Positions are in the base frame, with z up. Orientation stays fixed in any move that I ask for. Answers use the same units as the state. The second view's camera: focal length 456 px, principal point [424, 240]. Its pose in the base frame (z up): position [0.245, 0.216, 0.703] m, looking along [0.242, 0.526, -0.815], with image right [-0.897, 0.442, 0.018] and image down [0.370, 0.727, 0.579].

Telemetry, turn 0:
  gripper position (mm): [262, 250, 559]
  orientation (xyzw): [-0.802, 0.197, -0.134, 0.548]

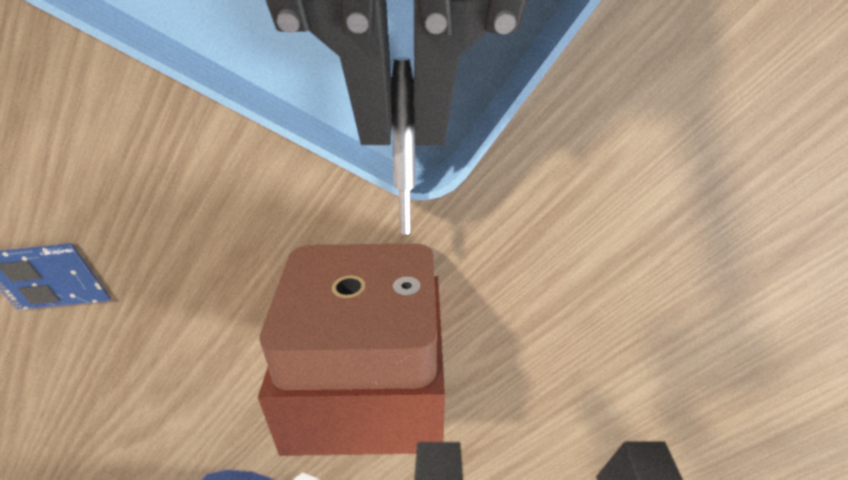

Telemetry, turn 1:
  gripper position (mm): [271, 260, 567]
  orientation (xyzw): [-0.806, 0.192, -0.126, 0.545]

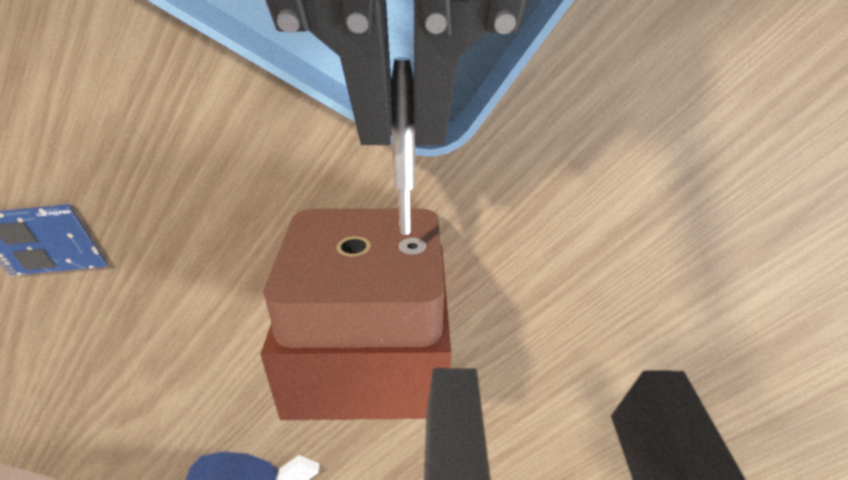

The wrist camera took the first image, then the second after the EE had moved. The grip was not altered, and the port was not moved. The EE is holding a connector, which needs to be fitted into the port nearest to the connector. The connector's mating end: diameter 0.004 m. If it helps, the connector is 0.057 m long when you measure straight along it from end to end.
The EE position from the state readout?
[271, 260, 567]
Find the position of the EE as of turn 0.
[262, 250, 559]
